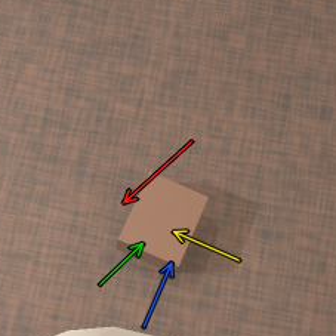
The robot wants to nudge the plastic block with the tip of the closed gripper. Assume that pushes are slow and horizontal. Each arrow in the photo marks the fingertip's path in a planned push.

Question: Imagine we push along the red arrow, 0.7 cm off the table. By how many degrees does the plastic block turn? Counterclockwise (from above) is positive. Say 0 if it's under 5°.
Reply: 49
